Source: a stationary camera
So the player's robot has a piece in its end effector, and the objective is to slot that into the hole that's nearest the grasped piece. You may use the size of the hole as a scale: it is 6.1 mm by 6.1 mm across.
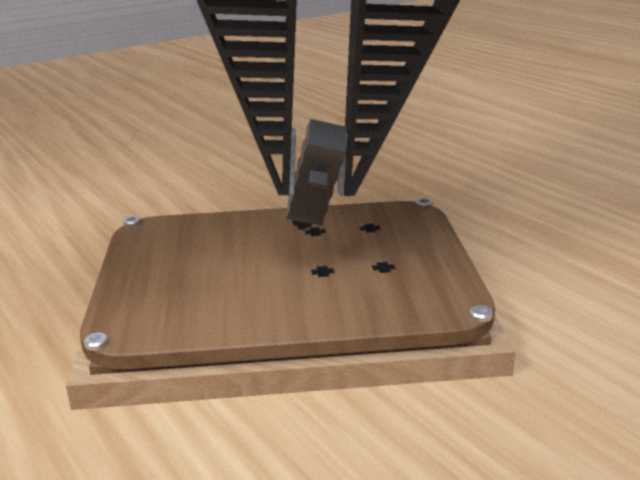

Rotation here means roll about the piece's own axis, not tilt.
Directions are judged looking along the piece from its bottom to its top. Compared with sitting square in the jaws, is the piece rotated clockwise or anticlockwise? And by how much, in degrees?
anticlockwise, 7°

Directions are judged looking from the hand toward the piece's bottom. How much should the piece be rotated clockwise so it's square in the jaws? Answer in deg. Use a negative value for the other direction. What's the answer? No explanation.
-7

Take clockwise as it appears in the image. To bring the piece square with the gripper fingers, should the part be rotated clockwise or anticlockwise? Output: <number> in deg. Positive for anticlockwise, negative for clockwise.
7
